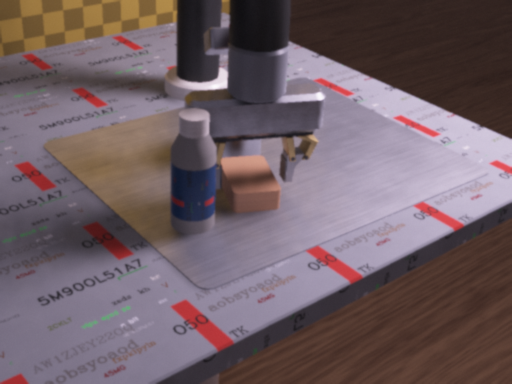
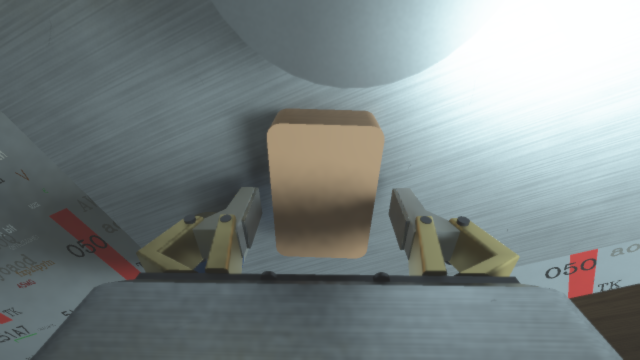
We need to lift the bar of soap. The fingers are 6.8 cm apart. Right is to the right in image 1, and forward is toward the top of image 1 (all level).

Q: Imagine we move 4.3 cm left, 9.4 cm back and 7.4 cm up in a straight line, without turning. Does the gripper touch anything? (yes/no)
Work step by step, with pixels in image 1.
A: Path of the gripper's tip: (250, 181) to (206, 159)
Height above the table: 1.6 cm to 9.0 cm
After 0.7 cm, the body of the gripper hits the bottle at (195, 136).
Answer: yes
